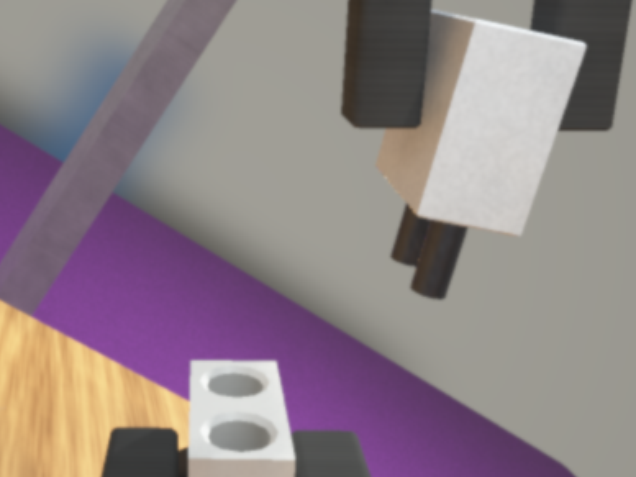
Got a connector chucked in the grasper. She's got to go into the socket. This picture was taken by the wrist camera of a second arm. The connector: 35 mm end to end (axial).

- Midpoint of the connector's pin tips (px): (416, 275)
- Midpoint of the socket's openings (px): (237, 404)
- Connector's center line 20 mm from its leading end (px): (459, 136)
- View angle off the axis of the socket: 61 degrees
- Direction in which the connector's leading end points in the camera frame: [-0.20, 0.93, 0.30]
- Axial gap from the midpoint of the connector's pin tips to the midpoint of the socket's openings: 9.0 mm
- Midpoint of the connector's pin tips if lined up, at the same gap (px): (239, 334)
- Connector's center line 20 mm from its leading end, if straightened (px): (429, 133)
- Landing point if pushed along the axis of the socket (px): (410, 335)

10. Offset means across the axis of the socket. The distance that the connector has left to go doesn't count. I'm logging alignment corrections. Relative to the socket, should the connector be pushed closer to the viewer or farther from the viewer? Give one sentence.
It should be pushed closer to the viewer.

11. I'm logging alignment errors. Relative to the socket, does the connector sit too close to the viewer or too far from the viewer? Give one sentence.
It sits too far from the viewer.

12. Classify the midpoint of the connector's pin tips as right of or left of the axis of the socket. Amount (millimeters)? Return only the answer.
21.5 mm right

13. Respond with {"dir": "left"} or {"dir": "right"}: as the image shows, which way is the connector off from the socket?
{"dir": "right"}

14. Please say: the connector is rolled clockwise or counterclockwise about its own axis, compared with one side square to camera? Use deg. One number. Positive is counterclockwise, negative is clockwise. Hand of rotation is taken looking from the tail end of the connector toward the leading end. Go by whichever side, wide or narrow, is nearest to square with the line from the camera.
19

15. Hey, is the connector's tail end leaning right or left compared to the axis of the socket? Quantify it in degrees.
11 degrees right

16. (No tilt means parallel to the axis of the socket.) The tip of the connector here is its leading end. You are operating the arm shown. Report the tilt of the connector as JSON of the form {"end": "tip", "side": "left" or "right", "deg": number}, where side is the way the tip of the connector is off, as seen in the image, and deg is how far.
{"end": "tip", "side": "left", "deg": 11}
